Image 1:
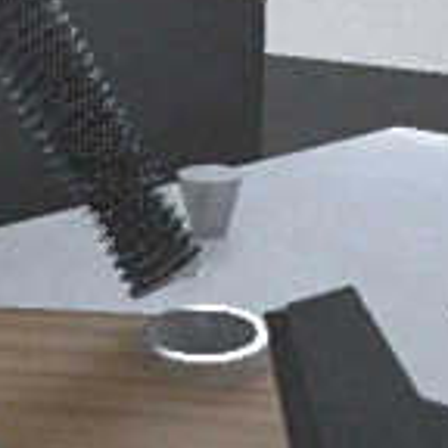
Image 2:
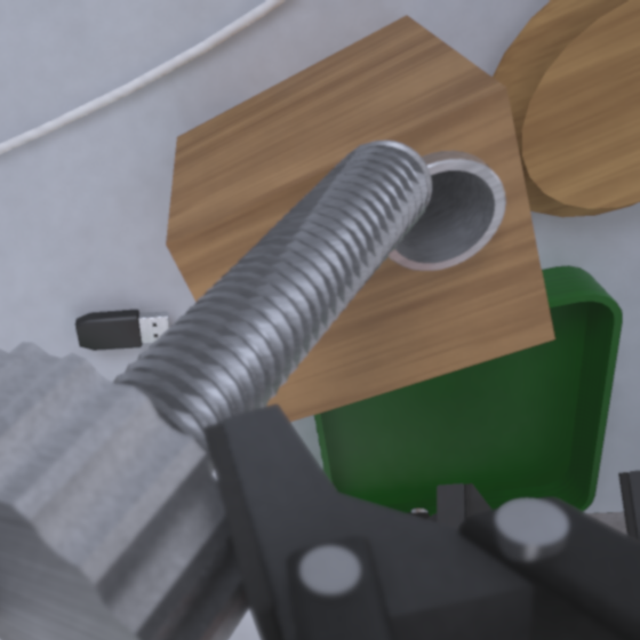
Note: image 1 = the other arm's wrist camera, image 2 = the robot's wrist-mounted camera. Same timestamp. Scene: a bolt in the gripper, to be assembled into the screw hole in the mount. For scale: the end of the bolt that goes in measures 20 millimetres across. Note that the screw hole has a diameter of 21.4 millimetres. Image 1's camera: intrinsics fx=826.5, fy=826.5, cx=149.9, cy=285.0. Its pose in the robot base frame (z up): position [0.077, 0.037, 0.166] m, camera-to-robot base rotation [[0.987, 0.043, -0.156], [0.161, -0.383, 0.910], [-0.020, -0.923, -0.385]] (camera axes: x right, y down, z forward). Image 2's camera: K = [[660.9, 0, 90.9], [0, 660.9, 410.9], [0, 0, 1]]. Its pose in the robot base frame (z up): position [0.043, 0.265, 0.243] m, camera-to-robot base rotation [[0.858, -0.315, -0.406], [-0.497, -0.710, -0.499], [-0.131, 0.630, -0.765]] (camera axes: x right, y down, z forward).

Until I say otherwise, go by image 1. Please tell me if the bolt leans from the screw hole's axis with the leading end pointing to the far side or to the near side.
Near side
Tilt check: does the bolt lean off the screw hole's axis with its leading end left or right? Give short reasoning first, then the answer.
Leading end at (169, 277)
50 mm back along its center line: (47, 71)
If it were straight, that would be at (167, 35)
The difference has a component of 125.1 px left
At about 5.01 px/mm, that's 125.1 / 5.01 = 25.0 mm
Its tail end leans asin(25.0 / 50) = 30° that way, so its leading end points right
So: Right
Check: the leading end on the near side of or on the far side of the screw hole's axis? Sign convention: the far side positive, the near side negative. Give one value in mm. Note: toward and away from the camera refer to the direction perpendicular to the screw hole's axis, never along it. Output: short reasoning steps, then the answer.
Image 1: leading end at (169, 277), screw hole at (204, 331)
Image 2: leading end at (383, 185), screw hole at (440, 219)
Let g be the gap along the axis, d the offset away from image 1's camera, and s the offset to the right in image 1
s ≈ -7.1 mm
In image 1 it looks 11.4 mm out along the axis: 0.9 g + 0.44 d + 0.01 s = 11.4
In image 2 it looks -12.2 mm out along the axis: 0.49 g - 0.87 d + 0.11 s = -12.2
Solving: g = 5.0 mm, d = 15.9 mm
So: 15.9
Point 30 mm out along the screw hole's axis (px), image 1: (205, 184)
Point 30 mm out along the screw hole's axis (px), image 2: (484, 284)
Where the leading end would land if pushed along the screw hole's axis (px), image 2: (379, 176)
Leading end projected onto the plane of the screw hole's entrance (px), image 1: (170, 298)
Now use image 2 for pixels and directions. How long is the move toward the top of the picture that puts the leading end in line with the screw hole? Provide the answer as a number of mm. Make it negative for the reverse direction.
-8.6
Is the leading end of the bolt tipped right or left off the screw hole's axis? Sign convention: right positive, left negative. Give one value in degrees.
31
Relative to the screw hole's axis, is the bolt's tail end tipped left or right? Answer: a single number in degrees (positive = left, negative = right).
31
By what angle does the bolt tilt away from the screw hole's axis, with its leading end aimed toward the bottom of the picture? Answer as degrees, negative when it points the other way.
-9
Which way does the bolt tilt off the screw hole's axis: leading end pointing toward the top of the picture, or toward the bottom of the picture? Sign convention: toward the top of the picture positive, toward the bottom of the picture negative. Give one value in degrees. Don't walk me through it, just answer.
9
